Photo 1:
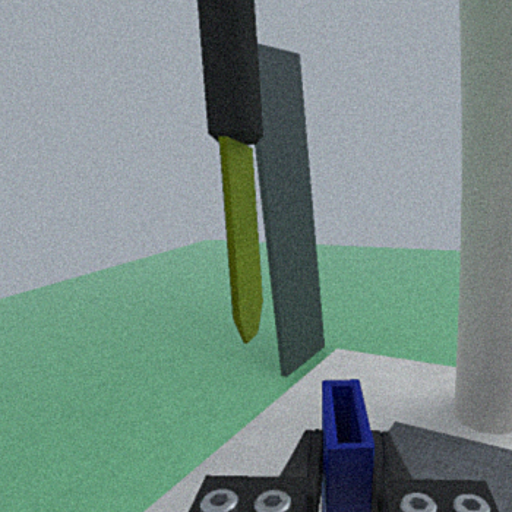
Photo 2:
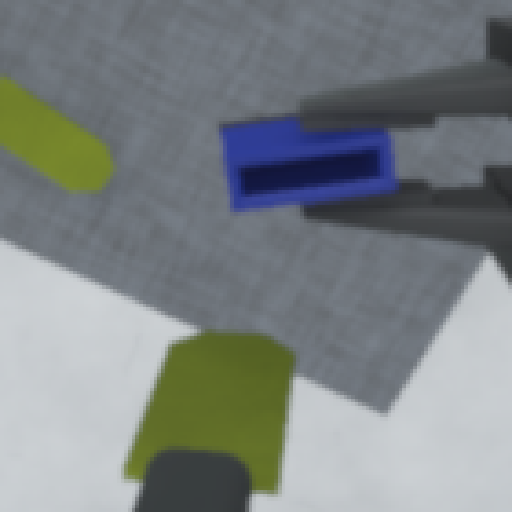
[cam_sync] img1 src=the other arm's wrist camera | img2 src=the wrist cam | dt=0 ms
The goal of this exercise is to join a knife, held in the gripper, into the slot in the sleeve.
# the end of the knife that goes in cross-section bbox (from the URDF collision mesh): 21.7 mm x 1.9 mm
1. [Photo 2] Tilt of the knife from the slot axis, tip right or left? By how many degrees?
right, 9°
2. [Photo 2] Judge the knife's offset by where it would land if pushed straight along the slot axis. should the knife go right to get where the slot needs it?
yes
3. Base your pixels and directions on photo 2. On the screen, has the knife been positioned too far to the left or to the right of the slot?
It has been positioned too far to the left.
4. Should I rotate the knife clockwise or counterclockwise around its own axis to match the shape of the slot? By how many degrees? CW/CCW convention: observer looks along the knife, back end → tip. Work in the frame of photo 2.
counterclockwise, 10°
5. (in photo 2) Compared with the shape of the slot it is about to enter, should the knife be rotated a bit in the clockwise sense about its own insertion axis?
No
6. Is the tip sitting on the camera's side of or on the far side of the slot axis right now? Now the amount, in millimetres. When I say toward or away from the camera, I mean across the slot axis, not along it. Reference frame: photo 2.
far side, 22 mm
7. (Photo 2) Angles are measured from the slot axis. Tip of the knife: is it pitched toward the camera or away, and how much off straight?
Toward, 2°
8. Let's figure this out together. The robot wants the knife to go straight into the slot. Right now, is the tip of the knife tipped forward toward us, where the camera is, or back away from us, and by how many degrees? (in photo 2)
Forward toward us, 2 degrees.
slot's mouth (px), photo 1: x=345, y=409
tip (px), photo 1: x=251, y=338
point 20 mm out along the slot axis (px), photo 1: x=347, y=334
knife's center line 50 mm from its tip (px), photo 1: x=237, y=147
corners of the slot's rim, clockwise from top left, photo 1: x=331, y=384, x=351, y=383, x=362, y=440, x=337, y=441
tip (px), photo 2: x=236, y=334
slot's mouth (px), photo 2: x=311, y=174
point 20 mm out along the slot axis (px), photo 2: x=323, y=198
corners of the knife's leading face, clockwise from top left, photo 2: x=207, y=329, x=266, y=334, x=265, y=339, x=207, y=334
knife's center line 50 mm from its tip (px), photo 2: x=201, y=477
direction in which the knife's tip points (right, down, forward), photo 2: [0.16, -0.33, 0.93]
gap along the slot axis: 12 mm
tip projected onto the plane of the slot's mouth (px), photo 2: x=234, y=313
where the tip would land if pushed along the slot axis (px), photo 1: x=252, y=377
